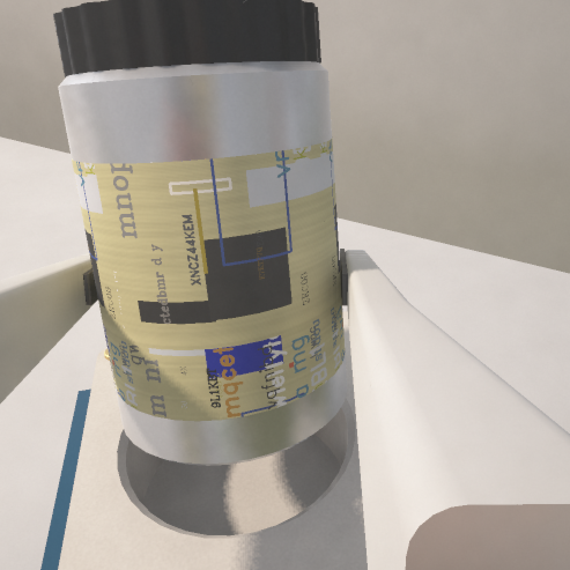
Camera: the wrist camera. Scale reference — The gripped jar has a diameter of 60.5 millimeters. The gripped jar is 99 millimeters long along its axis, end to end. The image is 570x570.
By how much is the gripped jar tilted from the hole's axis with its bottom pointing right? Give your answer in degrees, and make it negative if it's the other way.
1
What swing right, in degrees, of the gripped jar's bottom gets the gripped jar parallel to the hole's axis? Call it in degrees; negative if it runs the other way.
-1
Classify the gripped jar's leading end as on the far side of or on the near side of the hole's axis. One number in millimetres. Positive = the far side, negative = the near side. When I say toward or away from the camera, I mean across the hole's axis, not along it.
0
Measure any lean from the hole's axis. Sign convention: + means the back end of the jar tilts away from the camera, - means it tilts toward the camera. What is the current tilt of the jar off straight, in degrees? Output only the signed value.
+13
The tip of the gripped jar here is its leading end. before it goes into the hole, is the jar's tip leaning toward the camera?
yes
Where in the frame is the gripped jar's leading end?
(238, 398)
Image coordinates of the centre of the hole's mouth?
(239, 428)
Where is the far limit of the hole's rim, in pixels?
(232, 358)
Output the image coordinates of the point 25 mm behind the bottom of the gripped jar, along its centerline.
(228, 314)
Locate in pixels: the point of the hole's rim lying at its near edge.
(249, 527)
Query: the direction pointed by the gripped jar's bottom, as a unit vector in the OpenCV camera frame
[0.06, 0.96, 0.27]
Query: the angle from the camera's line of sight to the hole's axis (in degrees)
43 degrees
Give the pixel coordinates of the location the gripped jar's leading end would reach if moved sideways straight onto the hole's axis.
(236, 398)
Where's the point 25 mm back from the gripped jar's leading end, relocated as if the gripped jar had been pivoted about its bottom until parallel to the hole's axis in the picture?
(231, 325)
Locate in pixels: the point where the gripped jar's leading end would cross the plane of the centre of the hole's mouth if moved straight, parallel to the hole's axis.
(241, 428)
